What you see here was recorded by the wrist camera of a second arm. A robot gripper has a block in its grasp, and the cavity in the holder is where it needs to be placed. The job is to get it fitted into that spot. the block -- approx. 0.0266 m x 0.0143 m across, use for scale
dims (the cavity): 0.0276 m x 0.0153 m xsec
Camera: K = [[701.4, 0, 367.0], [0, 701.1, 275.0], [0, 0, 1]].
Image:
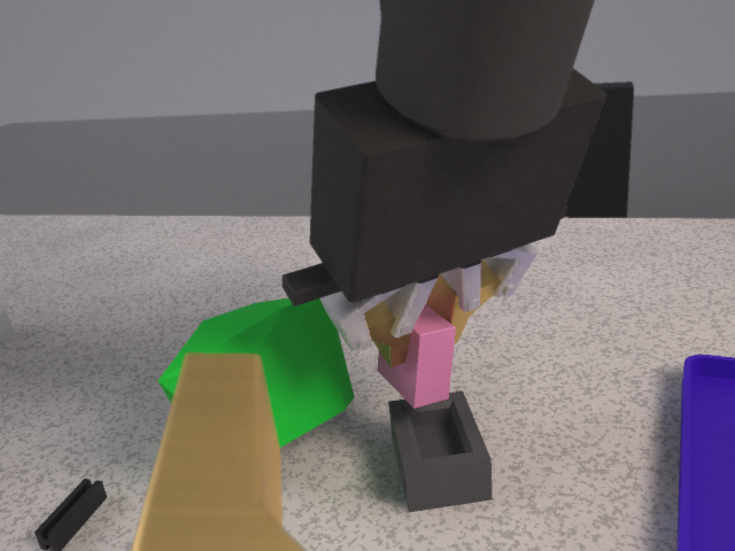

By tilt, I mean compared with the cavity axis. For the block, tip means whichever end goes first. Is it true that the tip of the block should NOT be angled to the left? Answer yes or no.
yes

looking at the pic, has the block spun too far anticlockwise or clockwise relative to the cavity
anticlockwise

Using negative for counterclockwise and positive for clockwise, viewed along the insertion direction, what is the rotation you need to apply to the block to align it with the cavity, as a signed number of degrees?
+22°

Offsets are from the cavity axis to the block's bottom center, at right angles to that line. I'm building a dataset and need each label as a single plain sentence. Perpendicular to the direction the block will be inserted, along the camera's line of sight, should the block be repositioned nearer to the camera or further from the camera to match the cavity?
It should be repositioned nearer to the camera.

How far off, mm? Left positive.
7.5 mm
